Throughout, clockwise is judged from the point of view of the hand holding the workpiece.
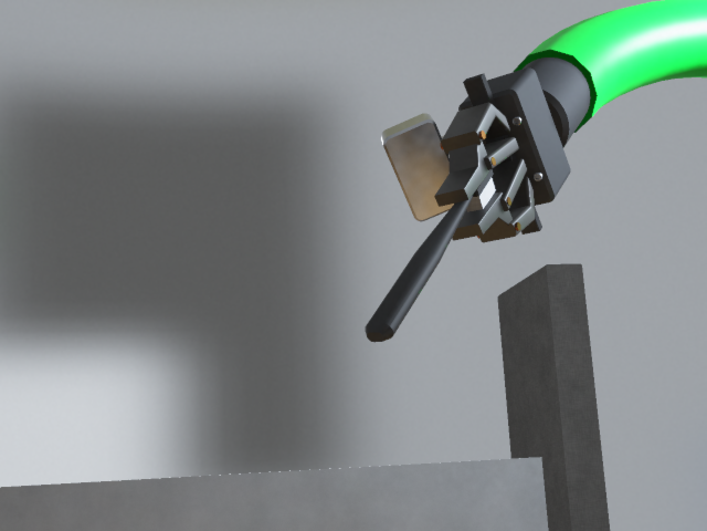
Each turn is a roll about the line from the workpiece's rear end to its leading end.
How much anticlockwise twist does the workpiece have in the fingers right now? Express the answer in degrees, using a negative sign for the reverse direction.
7
